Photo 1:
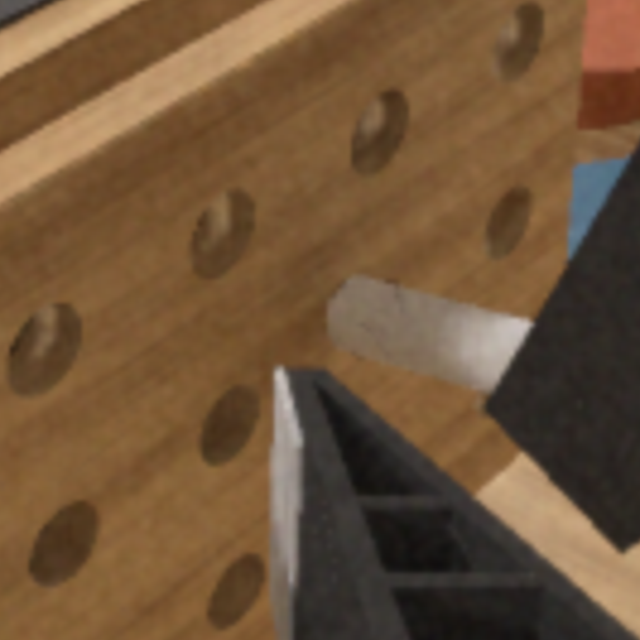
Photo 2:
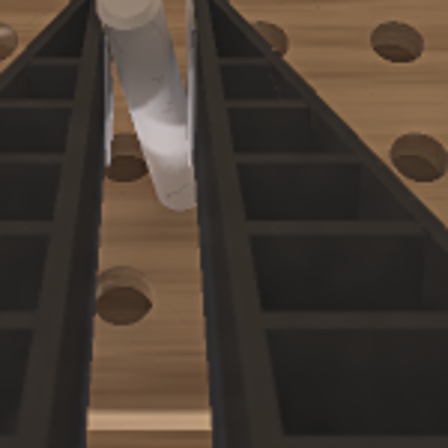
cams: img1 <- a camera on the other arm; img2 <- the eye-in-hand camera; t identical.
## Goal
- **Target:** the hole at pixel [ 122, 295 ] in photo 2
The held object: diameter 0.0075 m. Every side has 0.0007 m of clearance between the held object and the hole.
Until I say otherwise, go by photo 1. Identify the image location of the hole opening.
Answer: [379, 132]

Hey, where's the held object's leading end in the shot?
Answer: [340, 310]

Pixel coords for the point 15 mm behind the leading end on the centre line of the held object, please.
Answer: [479, 349]

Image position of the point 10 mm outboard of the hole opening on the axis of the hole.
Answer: [464, 168]

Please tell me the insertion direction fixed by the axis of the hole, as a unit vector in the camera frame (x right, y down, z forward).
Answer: [-0.70, -0.38, 0.61]

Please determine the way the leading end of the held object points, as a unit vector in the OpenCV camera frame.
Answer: [-0.79, -0.23, 0.56]

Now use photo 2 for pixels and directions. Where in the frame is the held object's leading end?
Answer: [182, 189]

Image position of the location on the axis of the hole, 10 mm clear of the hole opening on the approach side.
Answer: [120, 259]

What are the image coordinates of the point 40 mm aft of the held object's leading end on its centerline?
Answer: [138, 36]

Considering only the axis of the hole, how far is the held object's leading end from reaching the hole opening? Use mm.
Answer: 2.3 mm

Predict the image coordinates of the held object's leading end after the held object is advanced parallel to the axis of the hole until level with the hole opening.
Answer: [182, 198]

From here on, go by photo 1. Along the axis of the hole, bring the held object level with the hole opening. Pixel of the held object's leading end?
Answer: [322, 301]

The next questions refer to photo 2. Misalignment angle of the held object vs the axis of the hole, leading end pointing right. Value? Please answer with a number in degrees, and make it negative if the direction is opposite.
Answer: 9

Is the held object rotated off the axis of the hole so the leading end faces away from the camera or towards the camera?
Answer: Away

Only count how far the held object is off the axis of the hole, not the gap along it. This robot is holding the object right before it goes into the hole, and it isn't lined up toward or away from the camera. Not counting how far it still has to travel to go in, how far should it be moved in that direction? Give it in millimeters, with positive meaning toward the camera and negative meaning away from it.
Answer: +15.3 mm
